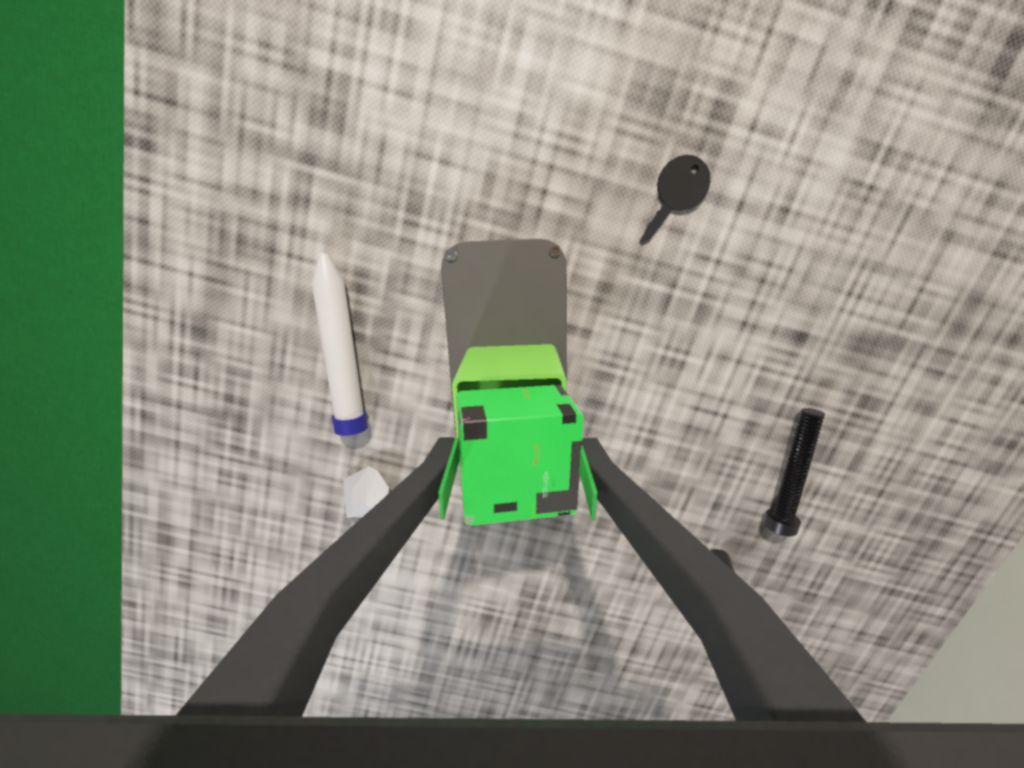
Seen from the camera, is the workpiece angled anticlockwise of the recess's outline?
No
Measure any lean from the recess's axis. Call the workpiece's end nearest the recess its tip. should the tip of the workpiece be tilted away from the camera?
yes
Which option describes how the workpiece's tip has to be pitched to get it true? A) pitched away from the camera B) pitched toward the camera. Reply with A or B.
A
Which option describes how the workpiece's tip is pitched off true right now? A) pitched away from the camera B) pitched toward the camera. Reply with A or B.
B
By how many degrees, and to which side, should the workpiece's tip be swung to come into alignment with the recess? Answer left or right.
10 degrees, right
